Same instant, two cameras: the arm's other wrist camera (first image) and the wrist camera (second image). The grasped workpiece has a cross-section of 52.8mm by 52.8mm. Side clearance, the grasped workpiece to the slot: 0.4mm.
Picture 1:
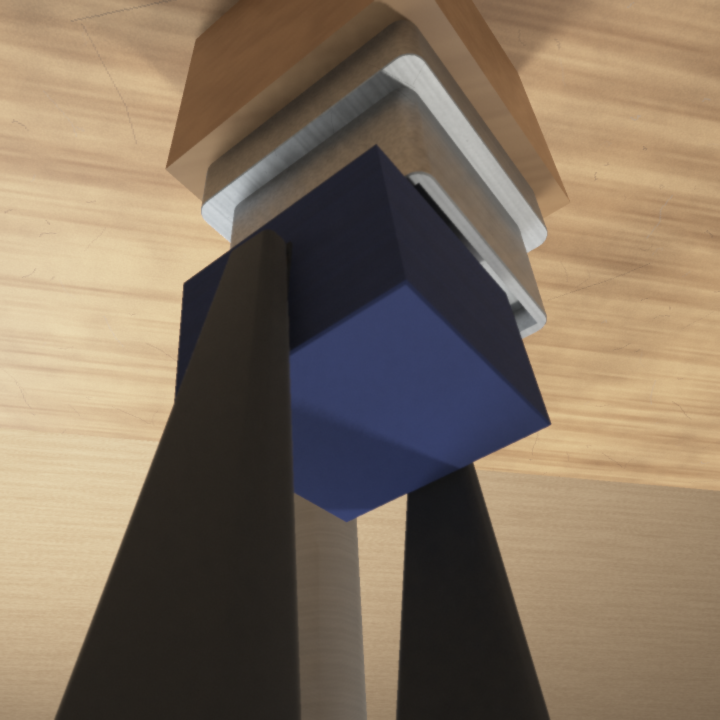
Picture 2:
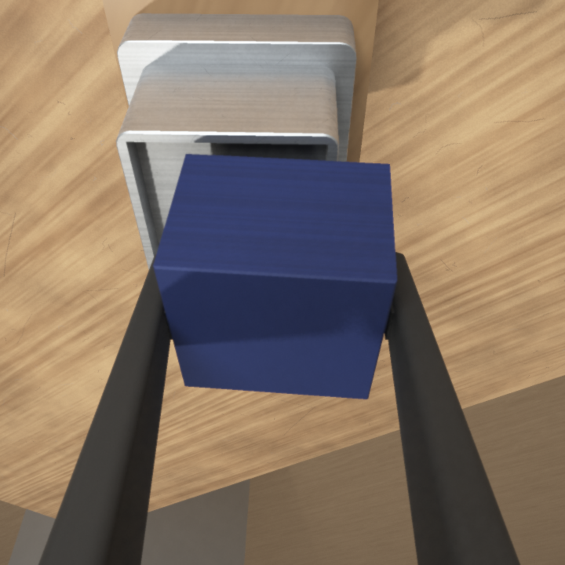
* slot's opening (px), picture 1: (389, 313)
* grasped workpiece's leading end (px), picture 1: (350, 286)
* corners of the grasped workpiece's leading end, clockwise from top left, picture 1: (183, 281), (376, 142), (505, 292), (332, 391)
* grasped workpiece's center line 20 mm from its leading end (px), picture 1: (359, 351)
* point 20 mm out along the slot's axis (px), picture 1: (396, 374)
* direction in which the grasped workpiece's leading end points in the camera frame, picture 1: [-0.10, -0.74, 0.66]
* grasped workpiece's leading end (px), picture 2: (286, 229)
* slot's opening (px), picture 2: (233, 218)
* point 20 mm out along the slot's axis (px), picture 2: (226, 267)
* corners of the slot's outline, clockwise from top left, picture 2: (125, 141), (328, 144), (319, 280), (158, 277)
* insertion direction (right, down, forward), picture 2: [0.03, -0.75, 0.66]
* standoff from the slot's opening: 4.1 mm
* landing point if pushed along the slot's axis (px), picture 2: (286, 220)
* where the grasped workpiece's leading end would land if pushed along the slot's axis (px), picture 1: (350, 275)

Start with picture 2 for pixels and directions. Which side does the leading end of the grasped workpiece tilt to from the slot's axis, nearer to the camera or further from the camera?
nearer

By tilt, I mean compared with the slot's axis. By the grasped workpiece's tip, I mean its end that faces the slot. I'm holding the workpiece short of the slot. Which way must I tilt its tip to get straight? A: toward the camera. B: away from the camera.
B

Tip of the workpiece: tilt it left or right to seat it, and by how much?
Left by 2°

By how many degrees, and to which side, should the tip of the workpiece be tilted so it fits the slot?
2° to the left

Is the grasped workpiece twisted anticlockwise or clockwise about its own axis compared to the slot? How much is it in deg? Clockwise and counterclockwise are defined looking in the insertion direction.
0°
